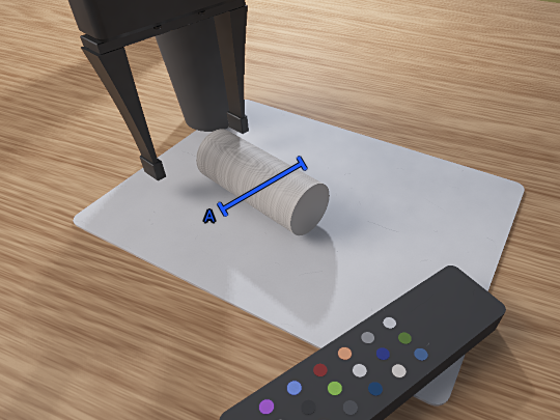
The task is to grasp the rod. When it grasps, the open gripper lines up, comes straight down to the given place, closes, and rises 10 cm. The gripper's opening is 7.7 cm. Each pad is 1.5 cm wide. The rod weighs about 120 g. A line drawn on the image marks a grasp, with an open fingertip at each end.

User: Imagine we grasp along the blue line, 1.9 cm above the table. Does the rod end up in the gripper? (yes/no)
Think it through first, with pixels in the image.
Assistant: Open fingertips: [222, 209] and [301, 163]
Way in: clear.
The fingers overlap it by 2.2 cm from their tips.
Width at the pads: 4.0 cm
Once gripped, the pads press on it head-on.
Weight: about 120 g
Center of mass: [260, 179], 0.5 cm horizontally from the middle of where it's gripped
The pads can hold that.
Answer: yes
